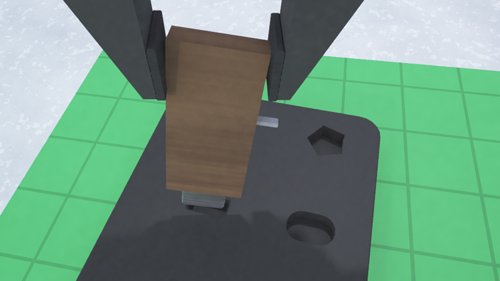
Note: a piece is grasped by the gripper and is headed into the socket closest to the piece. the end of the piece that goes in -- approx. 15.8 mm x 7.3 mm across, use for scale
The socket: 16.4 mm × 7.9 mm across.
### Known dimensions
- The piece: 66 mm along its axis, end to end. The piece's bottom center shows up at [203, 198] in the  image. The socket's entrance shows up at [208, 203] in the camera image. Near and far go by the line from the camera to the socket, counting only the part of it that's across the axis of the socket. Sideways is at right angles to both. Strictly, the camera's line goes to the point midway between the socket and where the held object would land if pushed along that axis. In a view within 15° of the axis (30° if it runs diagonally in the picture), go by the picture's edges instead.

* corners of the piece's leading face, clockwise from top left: [185, 189], [224, 194], [222, 208], [182, 203]
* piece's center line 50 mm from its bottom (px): [215, 89]
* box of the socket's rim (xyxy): [186, 191, 229, 216]
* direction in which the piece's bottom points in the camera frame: [-0.15, 0.73, 0.66]
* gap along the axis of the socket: 13 mm
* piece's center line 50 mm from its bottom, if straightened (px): [174, 115]
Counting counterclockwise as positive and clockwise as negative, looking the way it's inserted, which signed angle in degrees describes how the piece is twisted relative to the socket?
13.0°
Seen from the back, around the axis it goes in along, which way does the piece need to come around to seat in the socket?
Clockwise
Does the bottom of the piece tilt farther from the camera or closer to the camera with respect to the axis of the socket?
closer
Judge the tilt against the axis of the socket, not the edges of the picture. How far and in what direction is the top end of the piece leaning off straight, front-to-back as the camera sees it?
7.9° away from the camera
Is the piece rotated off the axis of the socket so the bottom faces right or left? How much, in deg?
left, 15.5 degrees
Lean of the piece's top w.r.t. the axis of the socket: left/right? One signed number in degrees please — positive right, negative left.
15.5
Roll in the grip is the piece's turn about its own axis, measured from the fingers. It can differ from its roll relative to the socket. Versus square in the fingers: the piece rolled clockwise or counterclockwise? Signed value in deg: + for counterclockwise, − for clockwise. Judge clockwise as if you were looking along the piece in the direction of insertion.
-4.9
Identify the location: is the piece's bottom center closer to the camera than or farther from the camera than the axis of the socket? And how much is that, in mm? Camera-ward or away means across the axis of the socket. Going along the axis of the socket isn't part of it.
closer, 4 mm
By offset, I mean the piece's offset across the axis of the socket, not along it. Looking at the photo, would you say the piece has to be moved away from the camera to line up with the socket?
Yes
